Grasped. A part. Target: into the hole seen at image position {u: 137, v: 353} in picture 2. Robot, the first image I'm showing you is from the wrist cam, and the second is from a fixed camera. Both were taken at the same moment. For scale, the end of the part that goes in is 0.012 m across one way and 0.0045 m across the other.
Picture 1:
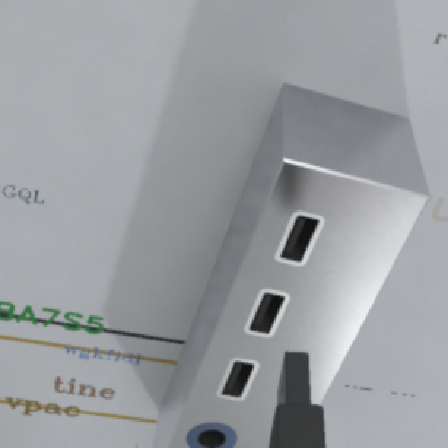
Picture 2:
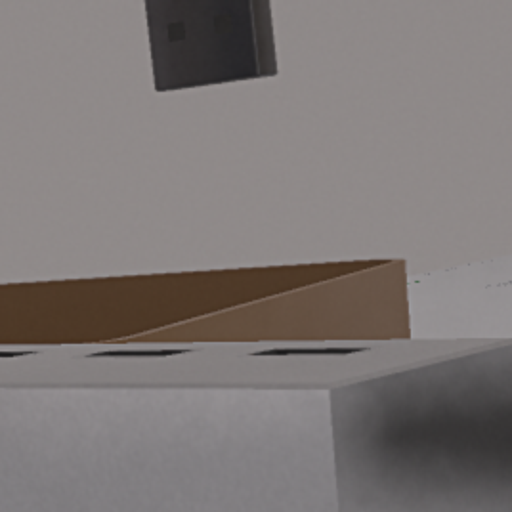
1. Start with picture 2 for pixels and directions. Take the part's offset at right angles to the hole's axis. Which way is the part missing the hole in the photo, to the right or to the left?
It's missing it to the right.
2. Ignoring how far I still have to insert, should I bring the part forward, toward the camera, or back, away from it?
I should bring it back.
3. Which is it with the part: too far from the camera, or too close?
Too close to the camera, 10.0 mm.
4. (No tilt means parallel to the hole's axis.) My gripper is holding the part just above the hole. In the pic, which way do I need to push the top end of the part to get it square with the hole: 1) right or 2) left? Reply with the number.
1
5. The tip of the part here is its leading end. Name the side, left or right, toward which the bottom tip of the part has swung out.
right
